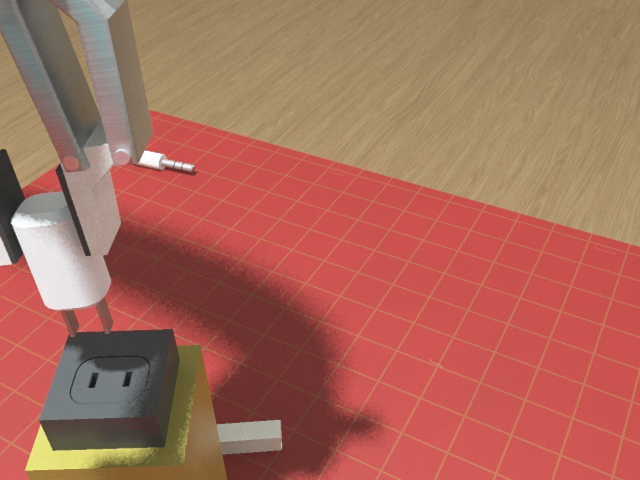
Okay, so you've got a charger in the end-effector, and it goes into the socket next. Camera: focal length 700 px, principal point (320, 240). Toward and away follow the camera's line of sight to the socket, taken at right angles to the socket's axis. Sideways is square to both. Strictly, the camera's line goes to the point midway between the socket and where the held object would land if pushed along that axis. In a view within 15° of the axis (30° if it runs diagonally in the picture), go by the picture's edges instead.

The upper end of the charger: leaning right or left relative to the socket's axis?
Left
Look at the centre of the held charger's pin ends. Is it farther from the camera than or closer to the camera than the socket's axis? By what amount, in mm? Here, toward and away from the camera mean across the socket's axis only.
Farther, 7 mm
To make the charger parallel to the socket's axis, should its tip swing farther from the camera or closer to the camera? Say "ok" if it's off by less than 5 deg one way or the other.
Farther
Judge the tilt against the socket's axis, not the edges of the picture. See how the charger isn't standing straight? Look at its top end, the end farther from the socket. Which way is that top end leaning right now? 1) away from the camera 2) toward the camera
1
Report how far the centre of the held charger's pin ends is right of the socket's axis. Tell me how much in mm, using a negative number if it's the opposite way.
-1
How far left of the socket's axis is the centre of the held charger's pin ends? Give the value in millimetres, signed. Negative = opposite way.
1
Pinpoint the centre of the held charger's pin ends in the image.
(92, 330)
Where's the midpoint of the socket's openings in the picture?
(110, 379)
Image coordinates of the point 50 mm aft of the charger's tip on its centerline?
(48, 212)
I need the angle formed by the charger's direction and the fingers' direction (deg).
0 deg
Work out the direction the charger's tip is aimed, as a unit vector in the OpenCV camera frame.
[0.11, 0.84, 0.54]
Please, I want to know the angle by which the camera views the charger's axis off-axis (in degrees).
55 deg
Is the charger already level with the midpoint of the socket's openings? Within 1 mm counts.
No
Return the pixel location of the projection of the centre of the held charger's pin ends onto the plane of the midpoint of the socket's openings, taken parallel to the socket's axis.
(104, 366)
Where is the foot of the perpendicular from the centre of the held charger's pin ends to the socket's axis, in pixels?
(98, 343)
